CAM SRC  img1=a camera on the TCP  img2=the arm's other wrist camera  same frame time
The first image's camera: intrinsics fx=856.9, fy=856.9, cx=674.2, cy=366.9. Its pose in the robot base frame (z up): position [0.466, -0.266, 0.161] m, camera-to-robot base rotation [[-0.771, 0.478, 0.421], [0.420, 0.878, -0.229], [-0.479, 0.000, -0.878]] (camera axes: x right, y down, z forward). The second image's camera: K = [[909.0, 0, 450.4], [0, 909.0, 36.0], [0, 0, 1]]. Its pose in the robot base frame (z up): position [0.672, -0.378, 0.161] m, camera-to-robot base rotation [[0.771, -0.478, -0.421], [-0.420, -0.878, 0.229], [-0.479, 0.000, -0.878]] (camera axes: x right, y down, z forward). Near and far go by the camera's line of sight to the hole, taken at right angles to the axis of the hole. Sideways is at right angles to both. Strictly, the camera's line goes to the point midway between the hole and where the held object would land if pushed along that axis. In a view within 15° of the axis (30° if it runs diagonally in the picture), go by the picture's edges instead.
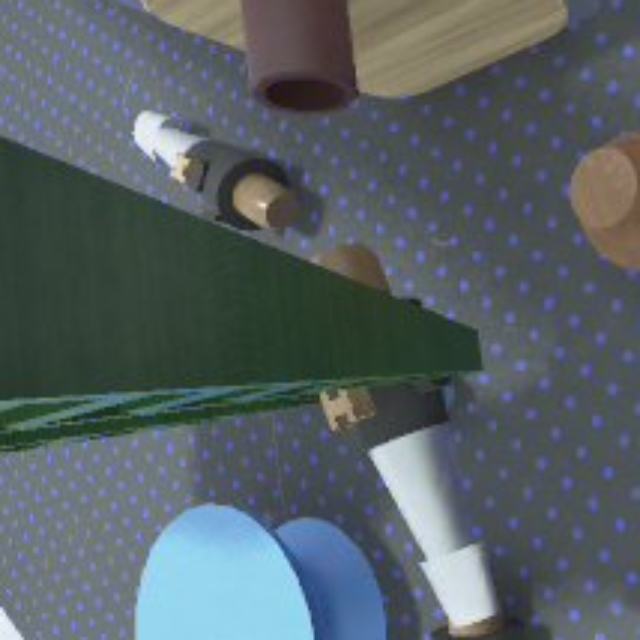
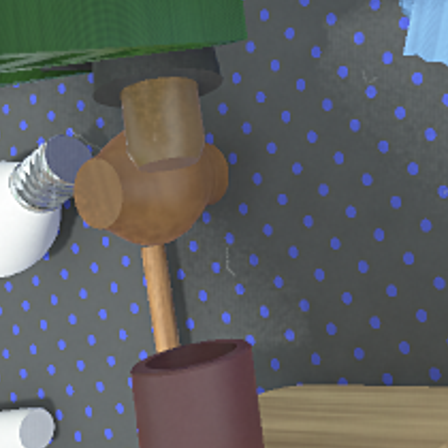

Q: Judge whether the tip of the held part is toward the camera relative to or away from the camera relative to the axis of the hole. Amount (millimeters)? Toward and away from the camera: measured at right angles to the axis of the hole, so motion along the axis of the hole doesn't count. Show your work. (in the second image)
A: The second image: leading end at (169, 164), hole at (191, 354)
The first image: leading end at (339, 252), hole at (305, 95)
Let g be the gap along the axis, d the offset away from the second image's camera, and s the offset to the right in the second image
s ≈ 0.1 mm
In the second image it looks 29.3 mm out along the axis: 0.98 g + 0.2 d = 29.3
In the first image it looks 2.5 mm across the axis (right is positive): 0.99 d + 0.11 s = 2.5
Solving: g = 29.4 mm, d = 2.5 mm
=> 2.5 mm away
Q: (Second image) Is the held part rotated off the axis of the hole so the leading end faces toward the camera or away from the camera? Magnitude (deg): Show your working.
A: If it were straight, the held part would be seen about 89° from end-on
It's seen about 102° from end-on
Its rear end leans 102 - 89 = 13° away from the camera, so its leading end points toward the camera
=> 13° toward
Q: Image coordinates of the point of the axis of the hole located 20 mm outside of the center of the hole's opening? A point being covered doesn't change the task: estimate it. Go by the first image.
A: (318, 202)
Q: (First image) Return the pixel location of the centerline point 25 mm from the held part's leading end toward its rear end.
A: (388, 383)
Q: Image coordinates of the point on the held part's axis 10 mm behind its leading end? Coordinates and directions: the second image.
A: (161, 104)
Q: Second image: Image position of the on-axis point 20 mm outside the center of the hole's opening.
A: (175, 224)
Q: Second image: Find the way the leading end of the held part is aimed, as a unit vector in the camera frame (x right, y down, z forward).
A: [0.22, 0.93, -0.29]
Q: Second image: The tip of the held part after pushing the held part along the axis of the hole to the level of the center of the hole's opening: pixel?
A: (192, 351)
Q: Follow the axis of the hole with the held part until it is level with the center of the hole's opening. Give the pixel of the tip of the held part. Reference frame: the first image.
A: (320, 95)
